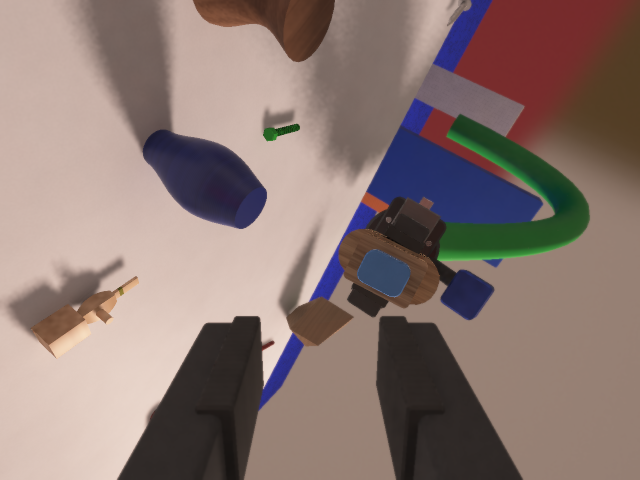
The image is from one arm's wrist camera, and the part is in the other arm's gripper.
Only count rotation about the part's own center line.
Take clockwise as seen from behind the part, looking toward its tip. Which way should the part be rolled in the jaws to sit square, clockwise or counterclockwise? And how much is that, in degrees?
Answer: Counterclockwise, 5 degrees
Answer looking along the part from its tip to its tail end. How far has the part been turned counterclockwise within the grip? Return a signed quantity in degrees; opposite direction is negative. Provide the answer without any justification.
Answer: +5
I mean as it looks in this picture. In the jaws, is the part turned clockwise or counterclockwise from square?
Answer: Counterclockwise
